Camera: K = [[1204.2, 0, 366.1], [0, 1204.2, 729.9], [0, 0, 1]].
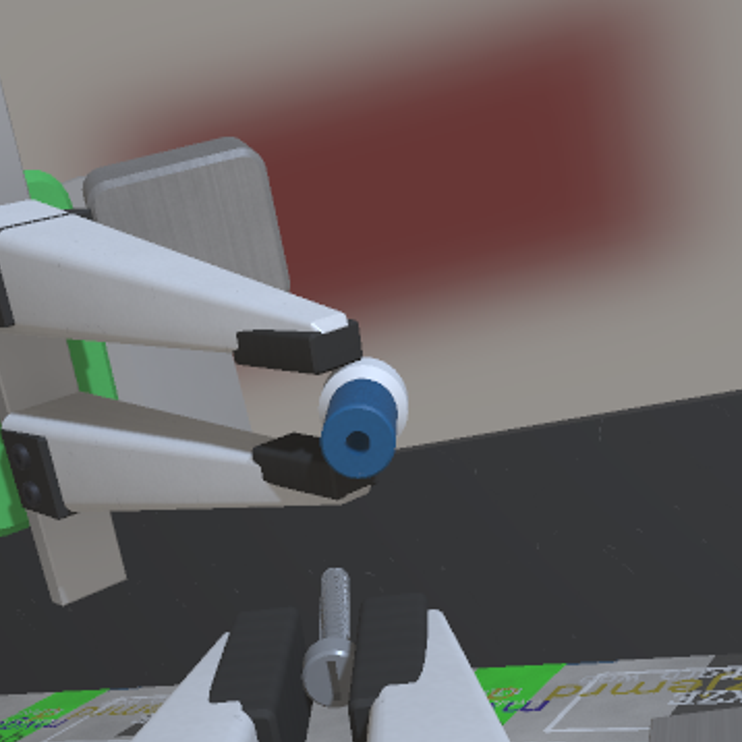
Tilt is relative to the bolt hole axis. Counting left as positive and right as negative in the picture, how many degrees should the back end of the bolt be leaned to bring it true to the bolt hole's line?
3°
